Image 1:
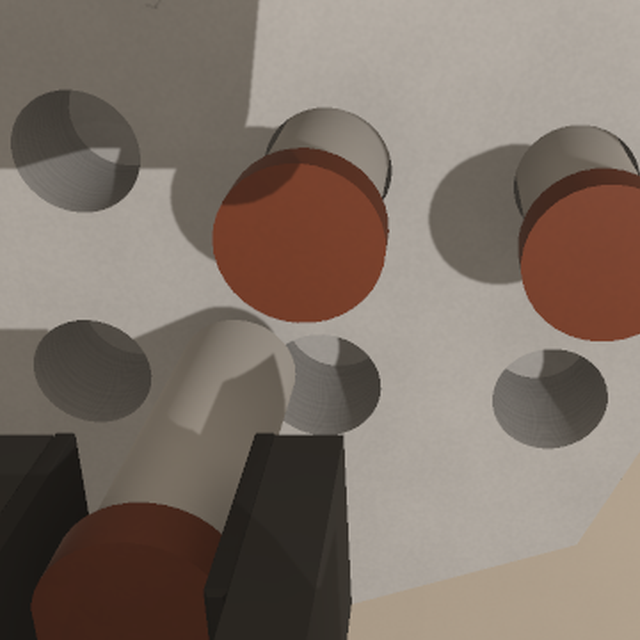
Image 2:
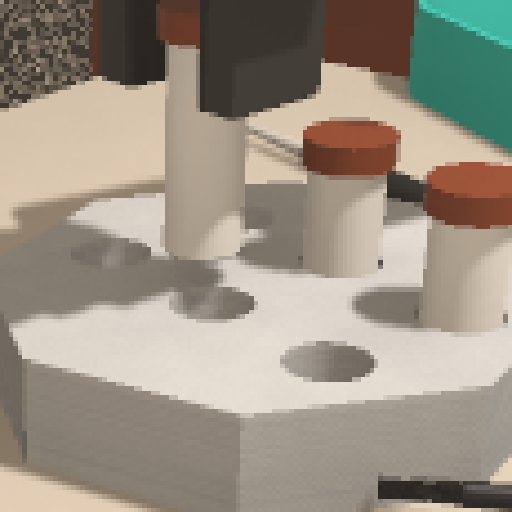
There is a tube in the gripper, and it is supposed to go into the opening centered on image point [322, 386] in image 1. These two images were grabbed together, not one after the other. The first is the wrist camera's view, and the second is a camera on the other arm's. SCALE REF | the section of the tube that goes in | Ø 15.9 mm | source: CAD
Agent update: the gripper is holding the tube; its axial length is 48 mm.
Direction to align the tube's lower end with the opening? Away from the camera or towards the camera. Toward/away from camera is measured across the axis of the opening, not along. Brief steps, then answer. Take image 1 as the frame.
Image 1: leading end at [240, 367], opening at [322, 386]
Image 2: leading end at [202, 250], opening at [211, 303]
Let g be the gap along the axis, d the offset away from image 1's camera, and s the offset to the right in image 1
s ≈ -12.2 mm
In image 1 it looks -0.2 mm out along the axis: 0.53 g + 0.84 d + 0.07 s = -0.2
In image 2 it looks 10.5 mm out along the axis: 0.92 g - 0.17 d - 0.35 s = 10.5
Solving: g = 6.2 mm, d = -3.1 mm
Final answer: Away
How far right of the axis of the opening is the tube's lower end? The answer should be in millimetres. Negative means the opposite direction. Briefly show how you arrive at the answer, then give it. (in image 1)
Leading end at [240, 367], opening at [322, 386]
Gap along the axis ≈ 6.1 mm
Pushed straight in, it lands at [248, 345]
Its miss has a component of 82.8 px left
Scale that way ≈ 6.8 px/mm
Offset = 82.8 / 6.8 = 12.2 mm
Final answer: -12.2
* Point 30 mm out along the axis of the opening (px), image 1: [291, 517]
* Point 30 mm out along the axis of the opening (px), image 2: [217, 152]
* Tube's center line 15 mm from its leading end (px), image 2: [204, 176]
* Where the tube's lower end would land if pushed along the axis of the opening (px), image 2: [201, 279]
